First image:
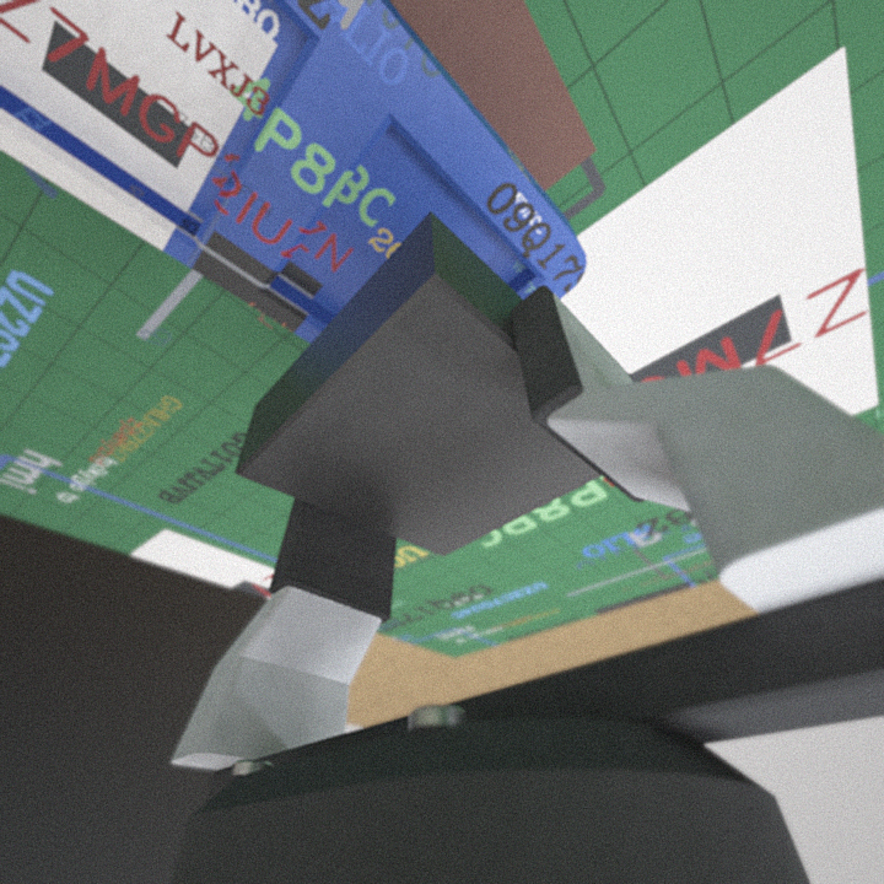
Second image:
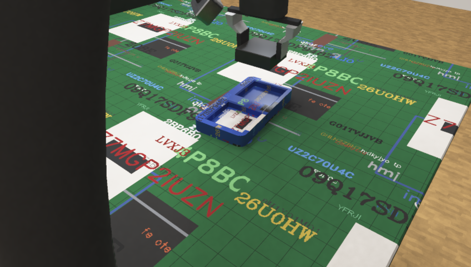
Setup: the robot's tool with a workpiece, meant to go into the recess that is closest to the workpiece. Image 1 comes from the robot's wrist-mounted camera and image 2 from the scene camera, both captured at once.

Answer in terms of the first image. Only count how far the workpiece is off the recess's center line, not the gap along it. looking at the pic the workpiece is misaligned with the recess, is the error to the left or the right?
to the right

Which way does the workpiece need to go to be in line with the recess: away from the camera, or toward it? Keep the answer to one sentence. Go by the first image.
It needs to go away from the camera.

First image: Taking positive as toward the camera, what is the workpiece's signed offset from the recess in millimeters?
+2.3 mm
